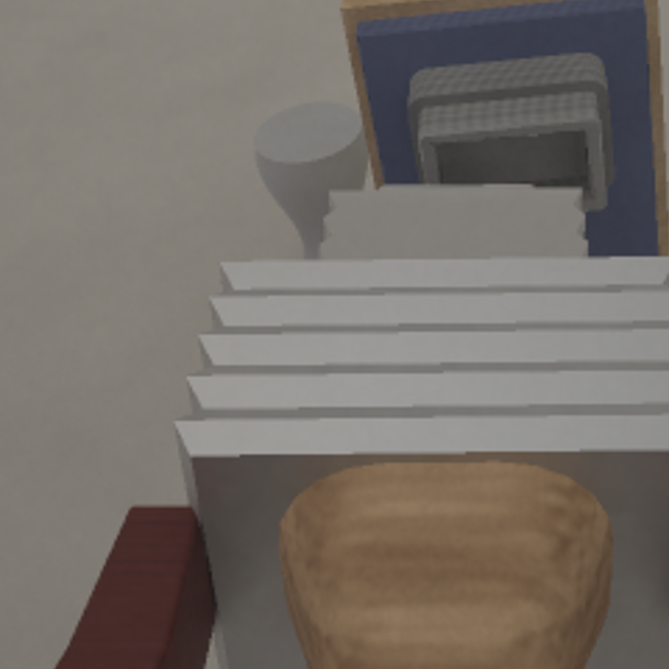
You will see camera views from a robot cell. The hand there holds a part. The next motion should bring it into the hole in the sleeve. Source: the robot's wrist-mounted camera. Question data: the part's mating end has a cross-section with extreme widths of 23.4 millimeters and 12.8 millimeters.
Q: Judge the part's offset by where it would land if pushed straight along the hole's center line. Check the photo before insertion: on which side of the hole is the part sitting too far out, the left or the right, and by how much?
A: The left, 8.9 mm
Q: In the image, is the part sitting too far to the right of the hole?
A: No
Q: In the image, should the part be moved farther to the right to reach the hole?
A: Yes
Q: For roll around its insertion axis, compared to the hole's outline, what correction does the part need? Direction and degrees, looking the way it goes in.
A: Counterclockwise 6°
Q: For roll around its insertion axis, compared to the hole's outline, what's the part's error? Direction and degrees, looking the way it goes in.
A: Clockwise 6°
